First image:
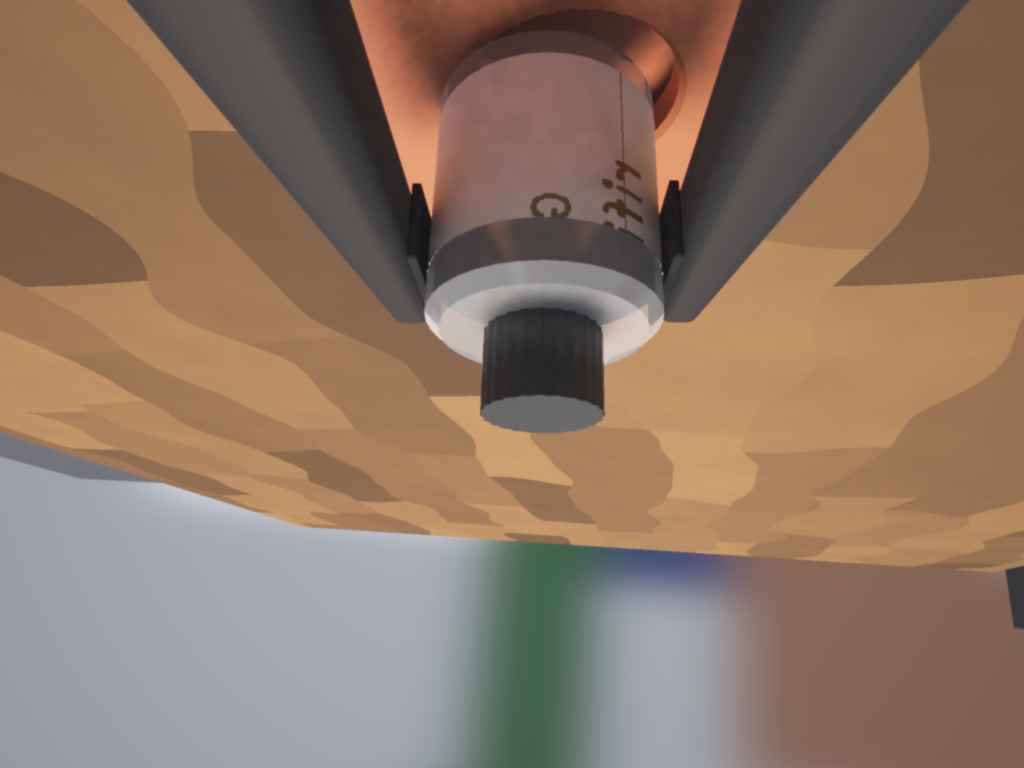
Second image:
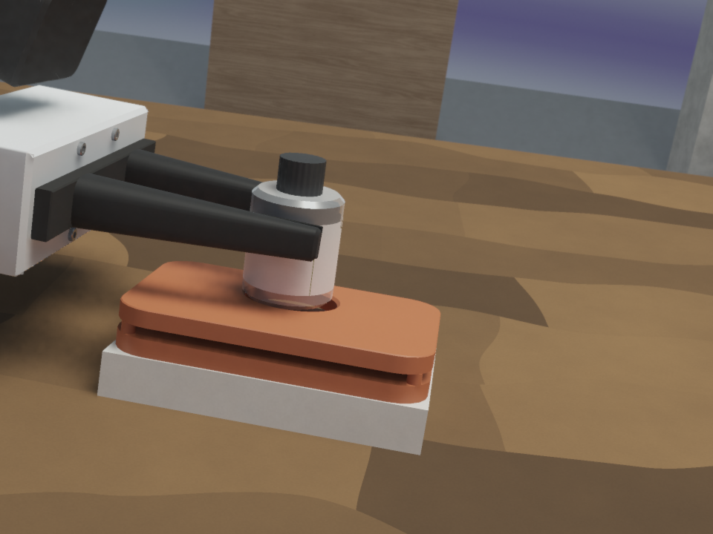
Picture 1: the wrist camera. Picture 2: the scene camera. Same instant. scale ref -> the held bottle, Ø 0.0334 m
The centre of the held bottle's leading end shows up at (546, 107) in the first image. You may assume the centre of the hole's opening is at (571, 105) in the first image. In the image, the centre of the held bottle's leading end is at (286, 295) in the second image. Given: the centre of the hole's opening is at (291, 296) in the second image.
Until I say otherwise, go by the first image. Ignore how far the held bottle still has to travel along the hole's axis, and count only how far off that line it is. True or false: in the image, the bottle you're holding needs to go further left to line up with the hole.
False
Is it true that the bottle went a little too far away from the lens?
No
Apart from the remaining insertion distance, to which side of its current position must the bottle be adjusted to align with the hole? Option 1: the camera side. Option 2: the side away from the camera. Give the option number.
2
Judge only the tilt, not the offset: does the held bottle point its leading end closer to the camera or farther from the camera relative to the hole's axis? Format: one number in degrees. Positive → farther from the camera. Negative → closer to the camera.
1
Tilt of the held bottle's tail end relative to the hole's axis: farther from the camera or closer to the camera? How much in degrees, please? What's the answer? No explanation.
closer, 1°
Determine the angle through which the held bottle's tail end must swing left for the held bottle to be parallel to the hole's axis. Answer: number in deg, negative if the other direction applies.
-4
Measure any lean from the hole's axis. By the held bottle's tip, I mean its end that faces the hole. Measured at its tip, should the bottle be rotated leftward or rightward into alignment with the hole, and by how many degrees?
Leftward, 4°
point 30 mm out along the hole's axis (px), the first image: (584, 268)
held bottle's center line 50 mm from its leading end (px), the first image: (542, 402)
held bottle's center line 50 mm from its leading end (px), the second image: (302, 163)
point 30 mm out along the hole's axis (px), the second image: (302, 218)
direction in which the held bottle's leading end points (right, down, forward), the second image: [-0.13, 0.95, 0.29]
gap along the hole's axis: 1.1 mm
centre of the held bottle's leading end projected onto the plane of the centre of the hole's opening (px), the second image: (286, 298)
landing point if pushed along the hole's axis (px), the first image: (545, 101)
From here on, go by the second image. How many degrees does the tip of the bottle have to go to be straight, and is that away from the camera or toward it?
4°, toward the camera
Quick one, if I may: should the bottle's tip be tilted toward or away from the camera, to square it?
Toward
